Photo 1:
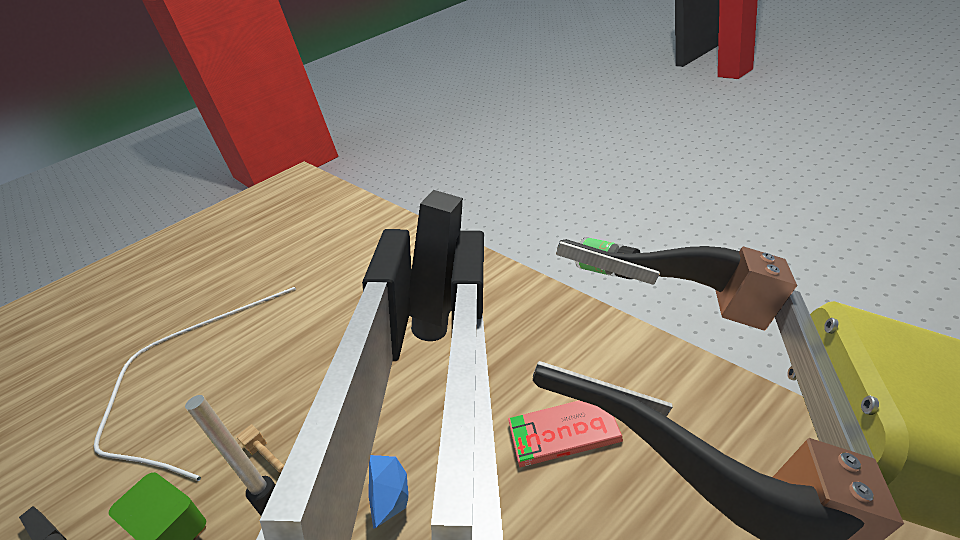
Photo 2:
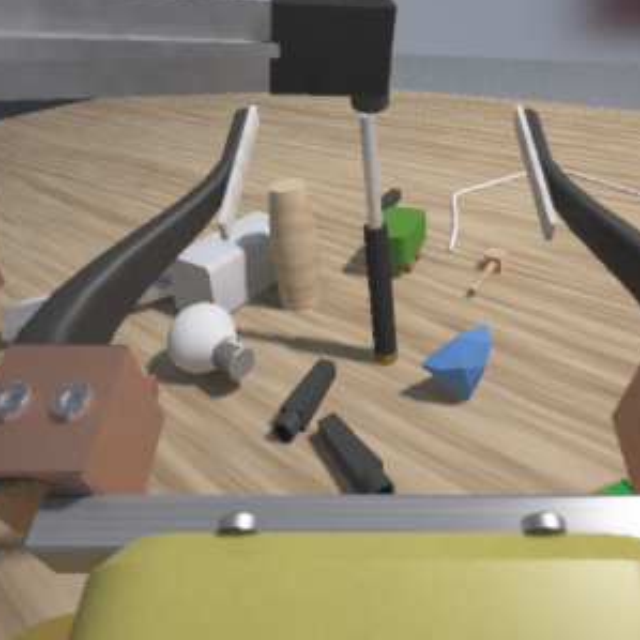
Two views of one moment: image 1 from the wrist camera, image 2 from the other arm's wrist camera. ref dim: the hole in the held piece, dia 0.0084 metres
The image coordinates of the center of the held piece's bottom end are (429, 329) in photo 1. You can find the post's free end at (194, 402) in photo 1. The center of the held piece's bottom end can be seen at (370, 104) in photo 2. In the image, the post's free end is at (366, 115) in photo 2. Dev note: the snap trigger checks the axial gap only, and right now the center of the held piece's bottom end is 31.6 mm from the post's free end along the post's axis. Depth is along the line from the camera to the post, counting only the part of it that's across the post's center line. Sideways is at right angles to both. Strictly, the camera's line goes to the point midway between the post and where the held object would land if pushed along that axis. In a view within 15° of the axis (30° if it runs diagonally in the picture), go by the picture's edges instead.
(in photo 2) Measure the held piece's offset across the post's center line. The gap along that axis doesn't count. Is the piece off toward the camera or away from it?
toward
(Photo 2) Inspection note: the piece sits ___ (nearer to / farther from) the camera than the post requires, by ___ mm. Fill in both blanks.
Nearer to, 111 mm
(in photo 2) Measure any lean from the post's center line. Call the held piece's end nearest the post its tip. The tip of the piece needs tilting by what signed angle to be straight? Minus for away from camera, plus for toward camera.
+19°
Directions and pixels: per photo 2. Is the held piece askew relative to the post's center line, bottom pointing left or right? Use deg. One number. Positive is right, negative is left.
-2
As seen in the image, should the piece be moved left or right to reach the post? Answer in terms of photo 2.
Left
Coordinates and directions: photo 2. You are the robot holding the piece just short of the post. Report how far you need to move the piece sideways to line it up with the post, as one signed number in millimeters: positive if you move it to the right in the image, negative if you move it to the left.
-2 mm
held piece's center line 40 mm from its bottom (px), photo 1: (439, 227)
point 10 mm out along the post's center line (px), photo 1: (182, 385)
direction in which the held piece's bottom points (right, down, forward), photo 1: [-0.12, 0.80, 0.58]
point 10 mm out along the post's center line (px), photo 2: (364, 95)
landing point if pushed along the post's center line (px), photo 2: (377, 199)
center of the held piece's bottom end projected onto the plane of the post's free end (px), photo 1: (451, 393)
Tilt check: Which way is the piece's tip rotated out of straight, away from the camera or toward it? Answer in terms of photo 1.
The tip is rotated 11° away from the camera.
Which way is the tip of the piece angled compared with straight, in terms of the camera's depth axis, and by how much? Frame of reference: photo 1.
Away from the camera, 11°
